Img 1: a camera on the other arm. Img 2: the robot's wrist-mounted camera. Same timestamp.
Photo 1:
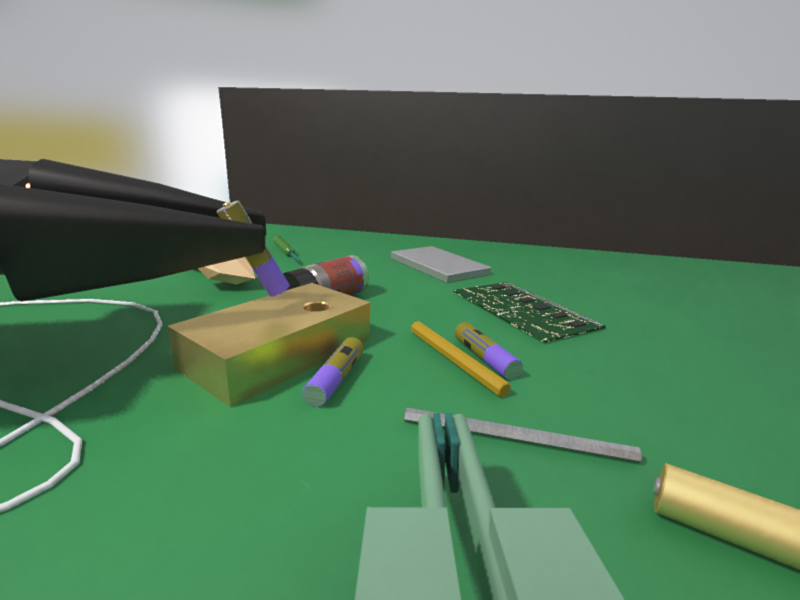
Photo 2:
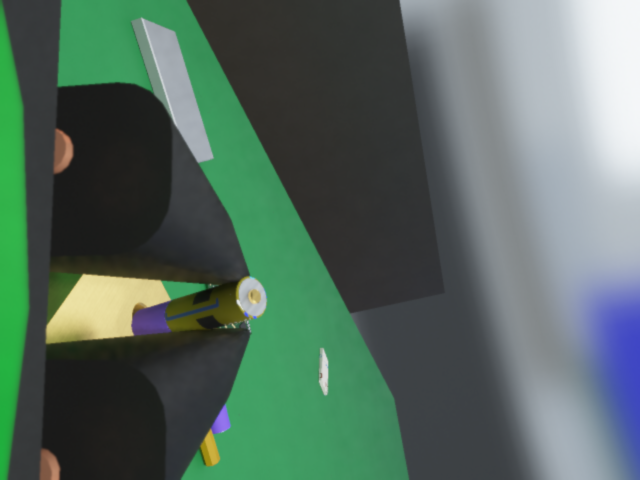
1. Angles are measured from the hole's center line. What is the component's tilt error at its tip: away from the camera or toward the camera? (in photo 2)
The tip is off by 26° away from the camera.
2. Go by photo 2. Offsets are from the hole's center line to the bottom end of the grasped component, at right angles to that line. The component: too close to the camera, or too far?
Too close
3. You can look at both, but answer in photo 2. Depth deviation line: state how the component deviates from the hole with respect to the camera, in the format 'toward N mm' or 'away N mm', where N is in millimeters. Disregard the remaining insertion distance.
toward 17.1 mm
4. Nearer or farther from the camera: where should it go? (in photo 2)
farther
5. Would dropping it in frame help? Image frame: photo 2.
No
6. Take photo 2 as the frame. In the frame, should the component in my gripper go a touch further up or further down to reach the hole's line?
up
